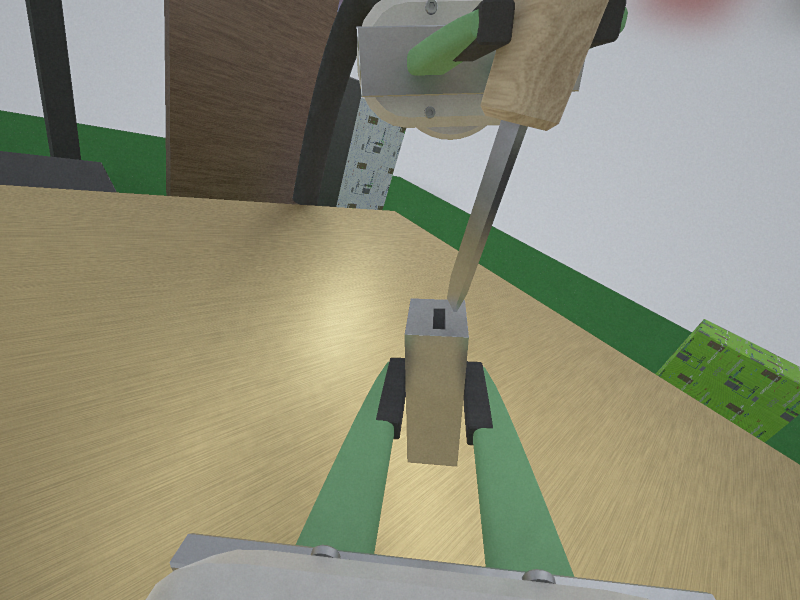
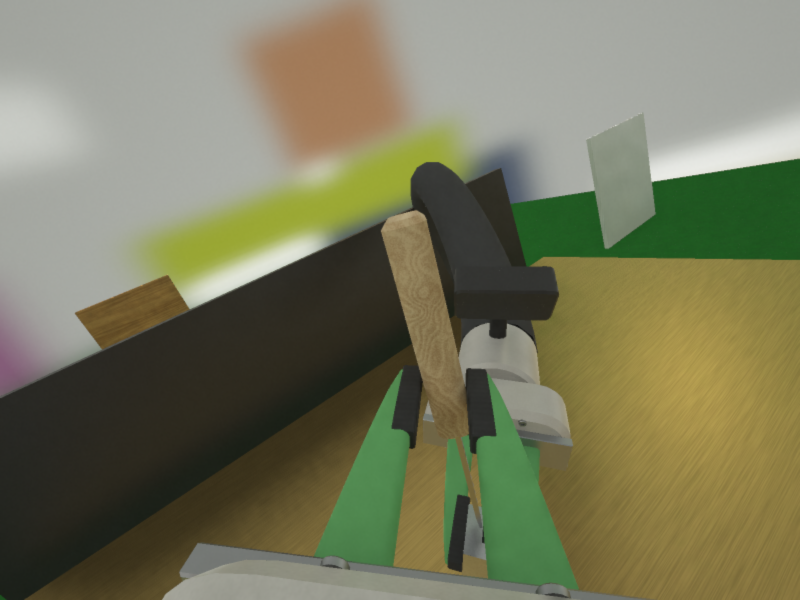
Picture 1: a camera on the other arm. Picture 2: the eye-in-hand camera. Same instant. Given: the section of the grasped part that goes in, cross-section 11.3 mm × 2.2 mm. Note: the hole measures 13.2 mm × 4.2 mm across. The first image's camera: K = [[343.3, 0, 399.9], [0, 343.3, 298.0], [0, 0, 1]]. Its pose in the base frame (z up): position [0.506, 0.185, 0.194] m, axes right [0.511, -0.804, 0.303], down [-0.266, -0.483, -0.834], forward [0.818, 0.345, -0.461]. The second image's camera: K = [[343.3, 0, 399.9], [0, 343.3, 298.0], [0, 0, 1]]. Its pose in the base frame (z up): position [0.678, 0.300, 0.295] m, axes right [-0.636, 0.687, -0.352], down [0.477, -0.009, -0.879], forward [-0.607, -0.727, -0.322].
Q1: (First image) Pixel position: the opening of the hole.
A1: (439, 318)
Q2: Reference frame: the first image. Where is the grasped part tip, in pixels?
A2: (451, 304)
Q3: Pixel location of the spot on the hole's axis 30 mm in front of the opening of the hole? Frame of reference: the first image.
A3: (442, 234)
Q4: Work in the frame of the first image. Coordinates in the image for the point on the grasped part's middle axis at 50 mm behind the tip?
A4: (505, 147)
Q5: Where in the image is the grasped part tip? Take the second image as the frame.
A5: (479, 519)
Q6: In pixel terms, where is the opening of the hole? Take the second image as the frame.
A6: (487, 529)
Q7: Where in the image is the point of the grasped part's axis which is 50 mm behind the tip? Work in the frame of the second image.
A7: (457, 432)
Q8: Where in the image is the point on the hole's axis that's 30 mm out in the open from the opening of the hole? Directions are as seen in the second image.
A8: (492, 483)
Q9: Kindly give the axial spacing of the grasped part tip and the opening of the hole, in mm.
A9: 5.6 mm
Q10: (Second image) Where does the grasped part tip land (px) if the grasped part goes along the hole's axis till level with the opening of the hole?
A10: (478, 527)
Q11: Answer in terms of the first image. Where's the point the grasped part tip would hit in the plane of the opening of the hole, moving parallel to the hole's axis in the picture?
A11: (450, 318)
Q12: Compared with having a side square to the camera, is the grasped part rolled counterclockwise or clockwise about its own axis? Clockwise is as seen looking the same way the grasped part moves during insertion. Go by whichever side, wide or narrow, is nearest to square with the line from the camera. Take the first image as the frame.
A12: Counterclockwise
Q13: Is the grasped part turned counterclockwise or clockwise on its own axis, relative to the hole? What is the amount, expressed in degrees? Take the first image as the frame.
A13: Counterclockwise, 16°
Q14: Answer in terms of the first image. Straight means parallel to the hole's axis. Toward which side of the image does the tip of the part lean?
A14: Left
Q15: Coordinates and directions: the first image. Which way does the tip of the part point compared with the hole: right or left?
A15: Left
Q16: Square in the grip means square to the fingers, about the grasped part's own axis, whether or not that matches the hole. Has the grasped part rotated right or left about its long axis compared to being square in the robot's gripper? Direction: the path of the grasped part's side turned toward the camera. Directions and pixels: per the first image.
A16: Right
